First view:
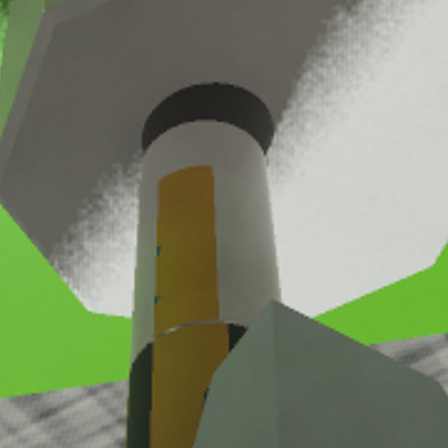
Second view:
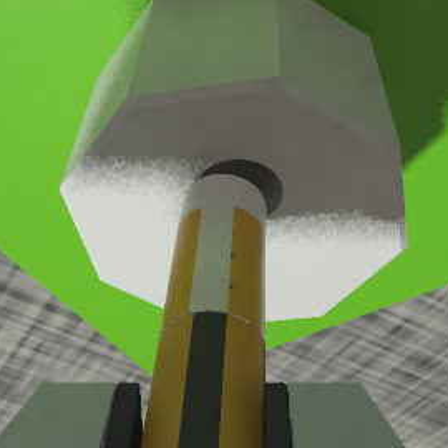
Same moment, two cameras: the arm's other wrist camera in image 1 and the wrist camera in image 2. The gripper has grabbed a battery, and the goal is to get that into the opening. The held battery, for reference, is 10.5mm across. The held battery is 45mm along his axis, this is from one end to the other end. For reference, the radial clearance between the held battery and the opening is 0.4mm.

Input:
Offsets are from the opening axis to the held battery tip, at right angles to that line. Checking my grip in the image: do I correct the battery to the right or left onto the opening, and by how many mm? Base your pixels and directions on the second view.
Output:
Right, 1.8 mm
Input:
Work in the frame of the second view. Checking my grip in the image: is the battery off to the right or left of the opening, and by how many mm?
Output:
Left, 1.8 mm
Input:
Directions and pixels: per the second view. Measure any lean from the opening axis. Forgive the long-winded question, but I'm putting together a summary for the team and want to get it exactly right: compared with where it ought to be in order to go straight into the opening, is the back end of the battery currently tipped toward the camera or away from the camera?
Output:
Toward
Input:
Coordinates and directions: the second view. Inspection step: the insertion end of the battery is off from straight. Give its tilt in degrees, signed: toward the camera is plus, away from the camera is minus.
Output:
-5°
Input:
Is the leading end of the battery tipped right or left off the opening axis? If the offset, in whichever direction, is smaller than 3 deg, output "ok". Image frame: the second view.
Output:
ok
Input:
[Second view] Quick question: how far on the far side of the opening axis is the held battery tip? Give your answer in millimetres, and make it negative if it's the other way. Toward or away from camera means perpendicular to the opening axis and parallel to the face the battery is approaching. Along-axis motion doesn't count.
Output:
+0.5
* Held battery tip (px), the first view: (203, 168)
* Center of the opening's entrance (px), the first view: (208, 136)
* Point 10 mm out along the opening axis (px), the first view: (221, 222)
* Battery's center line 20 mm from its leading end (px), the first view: (209, 370)
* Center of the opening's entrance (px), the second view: (238, 192)
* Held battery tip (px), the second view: (223, 205)
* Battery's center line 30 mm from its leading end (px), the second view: (203, 443)
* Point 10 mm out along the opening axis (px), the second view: (237, 255)
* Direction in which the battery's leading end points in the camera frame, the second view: [0.05, -0.47, 0.88]
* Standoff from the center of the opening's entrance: 1.8 mm
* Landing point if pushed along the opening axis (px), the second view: (224, 194)
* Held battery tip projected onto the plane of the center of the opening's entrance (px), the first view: (201, 153)
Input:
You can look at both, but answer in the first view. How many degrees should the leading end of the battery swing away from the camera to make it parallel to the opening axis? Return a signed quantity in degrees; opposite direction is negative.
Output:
-2
